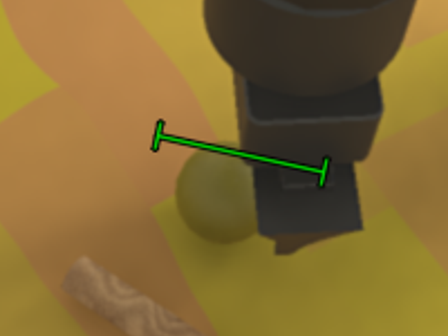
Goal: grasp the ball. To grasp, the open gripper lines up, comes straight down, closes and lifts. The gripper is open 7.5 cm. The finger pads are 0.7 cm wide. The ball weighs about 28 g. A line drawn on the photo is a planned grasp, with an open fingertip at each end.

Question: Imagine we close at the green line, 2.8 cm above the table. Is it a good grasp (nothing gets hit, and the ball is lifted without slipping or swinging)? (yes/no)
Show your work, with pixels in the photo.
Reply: Open fingertips: (157, 135) and (323, 172)
Way in: clear.
The fingers overlap it by 1.2 cm from their tips.
They meet a corner or a slope.
That's too steep for friction to hold.
Answer: no
